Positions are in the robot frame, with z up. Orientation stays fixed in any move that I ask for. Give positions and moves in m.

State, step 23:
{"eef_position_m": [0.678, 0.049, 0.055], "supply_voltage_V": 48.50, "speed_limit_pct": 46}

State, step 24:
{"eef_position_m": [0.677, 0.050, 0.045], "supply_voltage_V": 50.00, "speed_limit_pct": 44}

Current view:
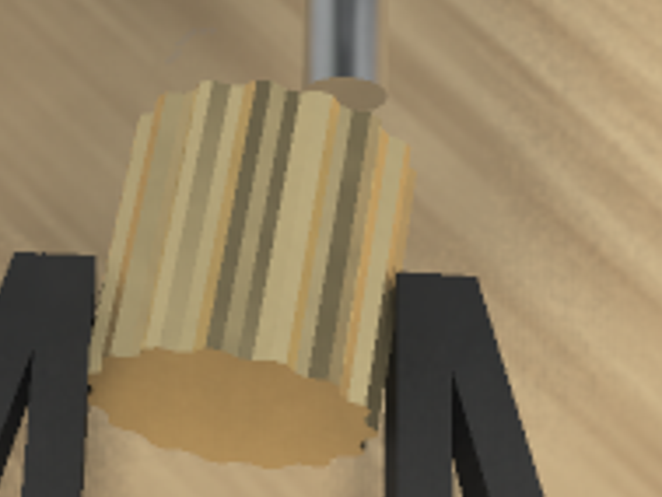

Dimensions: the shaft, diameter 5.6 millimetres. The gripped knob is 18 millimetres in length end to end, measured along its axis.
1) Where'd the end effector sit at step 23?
[0.678, 0.049, 0.055]
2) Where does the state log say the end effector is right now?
[0.677, 0.050, 0.045]
